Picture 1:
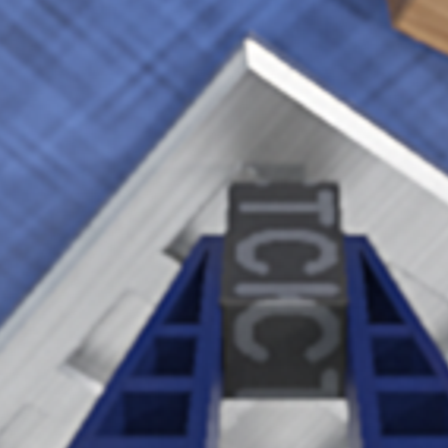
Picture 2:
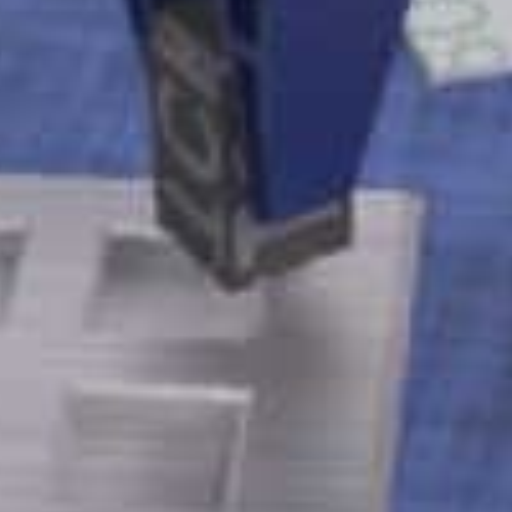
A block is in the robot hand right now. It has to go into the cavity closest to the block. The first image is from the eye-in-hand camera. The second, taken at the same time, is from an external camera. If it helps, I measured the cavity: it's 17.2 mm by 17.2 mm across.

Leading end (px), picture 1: [283, 226]
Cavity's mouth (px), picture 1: [253, 242]
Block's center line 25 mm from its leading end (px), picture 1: [283, 345]
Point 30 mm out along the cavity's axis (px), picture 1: [248, 384]
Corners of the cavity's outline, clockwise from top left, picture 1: [241, 170], [338, 233], [264, 310], [169, 251]
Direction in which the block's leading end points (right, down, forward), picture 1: [0.00, -0.43, 0.90]
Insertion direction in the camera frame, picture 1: [0.00, -0.43, 0.90]
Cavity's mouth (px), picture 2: [181, 280]
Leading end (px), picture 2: [254, 236]
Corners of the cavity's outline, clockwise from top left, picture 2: [111, 228], [270, 235], [253, 334], [88, 326]
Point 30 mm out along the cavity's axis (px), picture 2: [169, 41]
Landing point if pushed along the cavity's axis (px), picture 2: [255, 280]
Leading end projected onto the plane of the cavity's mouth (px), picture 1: [283, 203]
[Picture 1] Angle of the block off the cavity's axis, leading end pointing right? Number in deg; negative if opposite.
0
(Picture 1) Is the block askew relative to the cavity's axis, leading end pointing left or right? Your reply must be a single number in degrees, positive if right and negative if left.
0
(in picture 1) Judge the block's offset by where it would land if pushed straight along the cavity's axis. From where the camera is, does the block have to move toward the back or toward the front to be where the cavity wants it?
back
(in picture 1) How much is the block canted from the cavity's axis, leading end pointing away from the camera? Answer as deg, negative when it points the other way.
0
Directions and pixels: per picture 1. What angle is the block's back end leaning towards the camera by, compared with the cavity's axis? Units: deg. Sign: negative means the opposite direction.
0
